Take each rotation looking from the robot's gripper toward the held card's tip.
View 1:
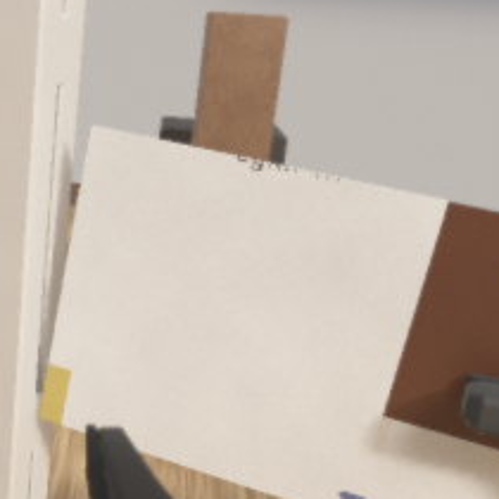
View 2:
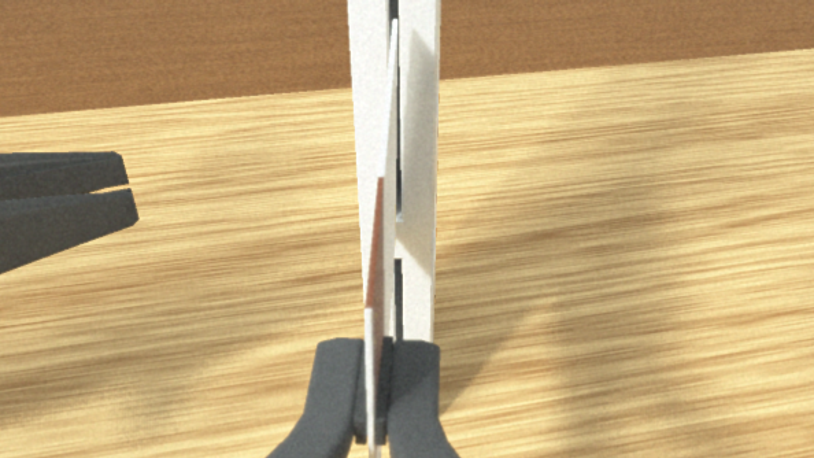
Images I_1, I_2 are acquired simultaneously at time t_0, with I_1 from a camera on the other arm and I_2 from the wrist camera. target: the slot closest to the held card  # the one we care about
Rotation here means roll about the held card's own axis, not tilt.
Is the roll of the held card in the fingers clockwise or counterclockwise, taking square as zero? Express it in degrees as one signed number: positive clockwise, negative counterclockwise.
+2
